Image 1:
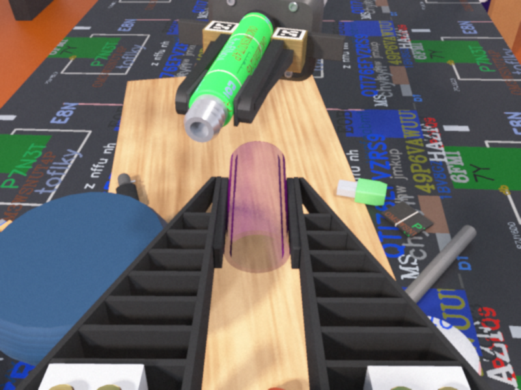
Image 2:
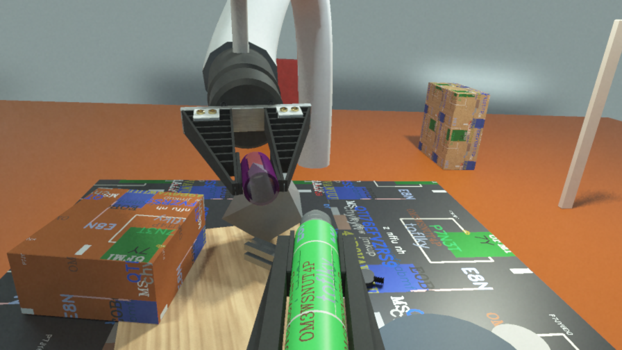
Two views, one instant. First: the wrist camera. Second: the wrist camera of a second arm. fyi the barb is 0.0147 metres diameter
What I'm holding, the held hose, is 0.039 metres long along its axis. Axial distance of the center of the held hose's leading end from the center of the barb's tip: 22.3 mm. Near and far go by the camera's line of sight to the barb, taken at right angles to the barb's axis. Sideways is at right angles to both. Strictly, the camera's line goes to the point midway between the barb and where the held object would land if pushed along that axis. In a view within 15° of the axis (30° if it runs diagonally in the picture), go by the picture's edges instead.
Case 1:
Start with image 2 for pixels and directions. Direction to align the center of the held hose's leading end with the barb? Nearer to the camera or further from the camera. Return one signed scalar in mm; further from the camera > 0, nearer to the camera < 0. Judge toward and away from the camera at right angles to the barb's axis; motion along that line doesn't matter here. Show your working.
Image 2: leading end at [261, 189], barb at [315, 221]
Image 1: leading end at [257, 162], barb at [199, 130]
Let g be the gap along the axis, d the offset away from image 2's camera, and s the offset to the right in image 2
s ≈ -28.3 mm
In image 2 it looks 16.1 mm out along the axis: 0.48 g - 0.87 d - 0.14 s = 16.1
In image 1 it looks -0.4 mm out along the axis: 0.62 g + 0.64 d + 0.46 s = -0.4
Solving: g = 22.1 mm, d = -1.7 mm
Answer: 1.7
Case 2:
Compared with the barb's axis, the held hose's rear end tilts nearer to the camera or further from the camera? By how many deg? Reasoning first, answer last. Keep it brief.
Leading end at [261, 189]
30 mm back along its center line: [256, 171]
If it were straight, that would be at [268, 168]
The difference has a component of 3.9 px further from the camera
At about 1.6 px/mm, that's 3.9 / 1.6 = 2.4 mm
Its rear end leans asin(2.4 / 30) = 5° that way, so its leading end points nearer to the camera
Answer: Further, 5°
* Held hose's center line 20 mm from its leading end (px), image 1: [257, 204]
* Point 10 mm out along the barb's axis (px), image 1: [190, 144]
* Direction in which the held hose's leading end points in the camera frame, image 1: [0.00, -0.69, 0.72]
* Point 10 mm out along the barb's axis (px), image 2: [315, 211]
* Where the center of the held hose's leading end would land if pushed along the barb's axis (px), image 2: [255, 209]
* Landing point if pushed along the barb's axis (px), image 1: [271, 126]
